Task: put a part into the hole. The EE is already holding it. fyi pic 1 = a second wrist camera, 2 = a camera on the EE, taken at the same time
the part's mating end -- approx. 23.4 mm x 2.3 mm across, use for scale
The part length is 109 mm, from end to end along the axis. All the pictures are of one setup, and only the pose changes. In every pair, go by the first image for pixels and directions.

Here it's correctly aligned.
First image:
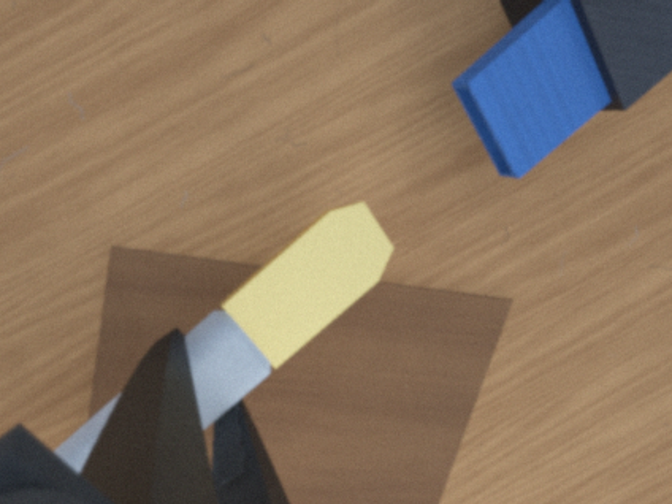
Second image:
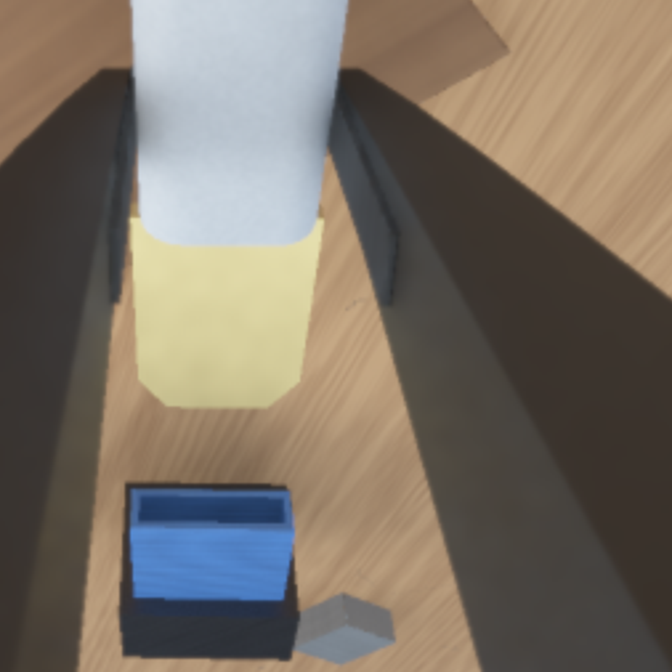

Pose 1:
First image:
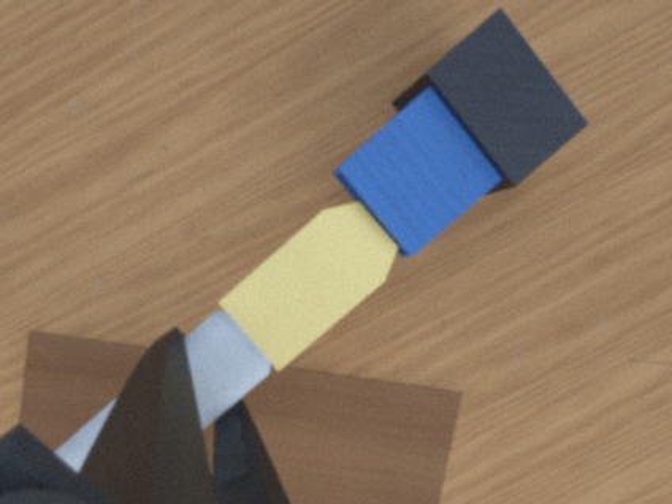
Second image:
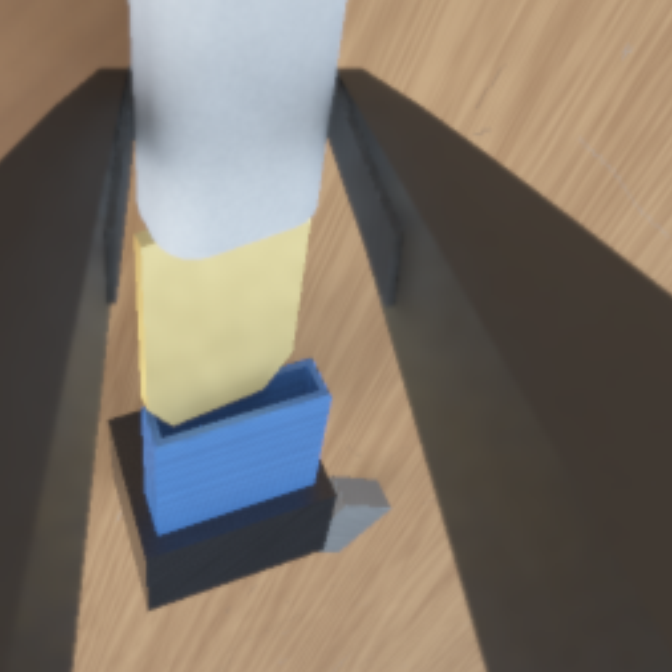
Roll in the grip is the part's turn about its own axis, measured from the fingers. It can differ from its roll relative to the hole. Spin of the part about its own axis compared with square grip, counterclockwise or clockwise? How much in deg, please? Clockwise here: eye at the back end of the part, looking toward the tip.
23.9° counterclockwise

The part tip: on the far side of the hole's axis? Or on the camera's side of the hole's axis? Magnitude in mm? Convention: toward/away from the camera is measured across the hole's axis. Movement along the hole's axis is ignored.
0.8 mm to the far side

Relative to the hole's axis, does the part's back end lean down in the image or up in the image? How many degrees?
0.3° up

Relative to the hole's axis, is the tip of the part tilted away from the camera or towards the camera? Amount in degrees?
0.9° towards

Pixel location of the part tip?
(377, 225)

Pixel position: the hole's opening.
(370, 214)
